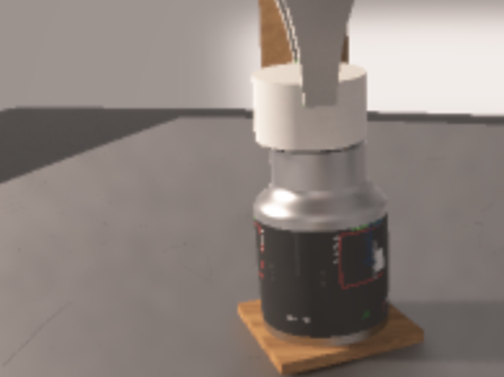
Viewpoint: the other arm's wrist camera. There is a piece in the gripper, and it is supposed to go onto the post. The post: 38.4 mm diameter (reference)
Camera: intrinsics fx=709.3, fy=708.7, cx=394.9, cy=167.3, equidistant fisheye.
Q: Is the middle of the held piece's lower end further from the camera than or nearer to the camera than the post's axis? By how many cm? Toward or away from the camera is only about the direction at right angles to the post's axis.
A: Can't tell exactly from this view: probably between 1.40 cm nearer and 0.80 cm further. I'd look again from closer, or from another side.
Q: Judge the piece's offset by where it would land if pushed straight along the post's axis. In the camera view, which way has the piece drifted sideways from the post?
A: To the left
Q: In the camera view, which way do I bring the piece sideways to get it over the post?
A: To the right
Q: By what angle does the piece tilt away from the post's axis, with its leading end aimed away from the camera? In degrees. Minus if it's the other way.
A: 5
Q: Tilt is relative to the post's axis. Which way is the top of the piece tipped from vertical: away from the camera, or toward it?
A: toward
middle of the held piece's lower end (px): (311, 135)
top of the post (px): (318, 141)
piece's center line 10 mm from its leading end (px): (310, 110)
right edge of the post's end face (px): (364, 139)
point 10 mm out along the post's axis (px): (317, 116)
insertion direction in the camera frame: [0.01, 0.97, 0.24]
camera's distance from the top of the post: 28.0 cm
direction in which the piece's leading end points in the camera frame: [0.00, 0.95, 0.32]
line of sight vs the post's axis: 79 deg
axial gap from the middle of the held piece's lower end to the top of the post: 0.26 cm
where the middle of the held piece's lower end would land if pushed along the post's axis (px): (311, 141)
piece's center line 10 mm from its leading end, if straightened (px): (310, 110)
